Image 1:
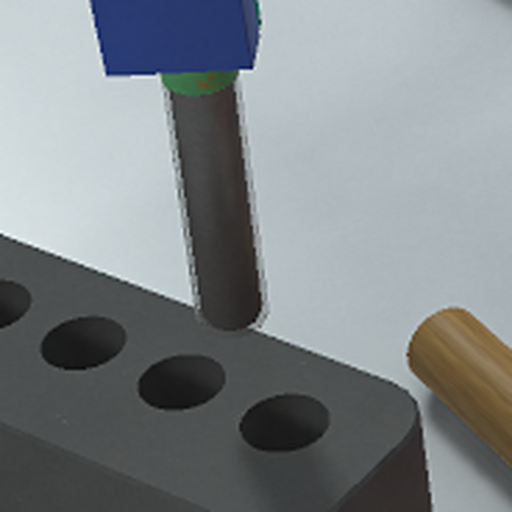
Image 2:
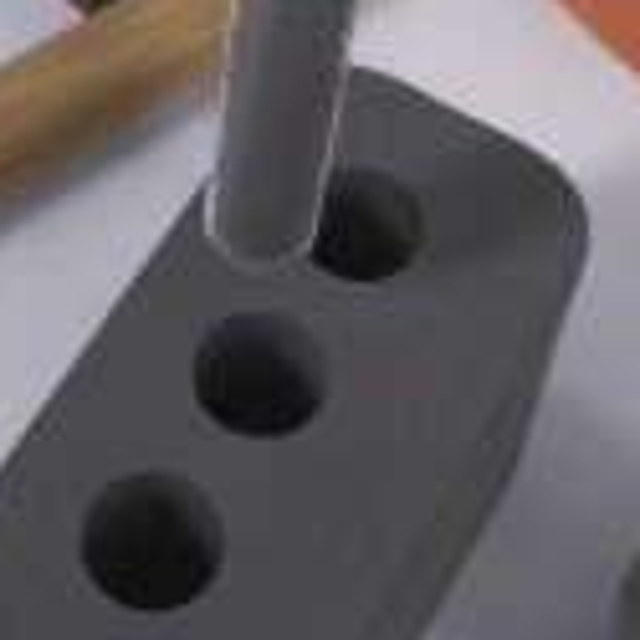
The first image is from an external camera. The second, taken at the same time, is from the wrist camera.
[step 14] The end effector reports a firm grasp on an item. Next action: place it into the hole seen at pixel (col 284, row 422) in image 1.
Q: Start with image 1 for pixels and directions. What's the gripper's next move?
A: Swing the item's top 2.6 degrees away from the camera, pivoting on its tip. Move the item 5 mm right and 11 mm towards the camera. Then guide it straight in.
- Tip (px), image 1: [232, 317]
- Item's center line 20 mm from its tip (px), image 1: [216, 199]
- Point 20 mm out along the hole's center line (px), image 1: [265, 303]
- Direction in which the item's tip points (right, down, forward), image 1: [0.10, 0.76, 0.65]
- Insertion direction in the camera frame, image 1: [0.13, 0.78, 0.61]
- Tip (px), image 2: [259, 228]
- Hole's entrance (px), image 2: [358, 222]
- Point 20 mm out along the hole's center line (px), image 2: [377, 105]
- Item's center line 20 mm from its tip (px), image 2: [280, 96]
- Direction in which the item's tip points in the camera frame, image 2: [-0.04, 0.67, 0.74]
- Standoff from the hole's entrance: 10 mm
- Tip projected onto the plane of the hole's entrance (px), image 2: [253, 286]
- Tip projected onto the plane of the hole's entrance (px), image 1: [243, 378]
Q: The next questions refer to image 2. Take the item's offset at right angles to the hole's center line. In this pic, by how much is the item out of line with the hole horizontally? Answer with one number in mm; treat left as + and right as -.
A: +9 mm
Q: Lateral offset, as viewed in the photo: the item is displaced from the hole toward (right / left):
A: Left
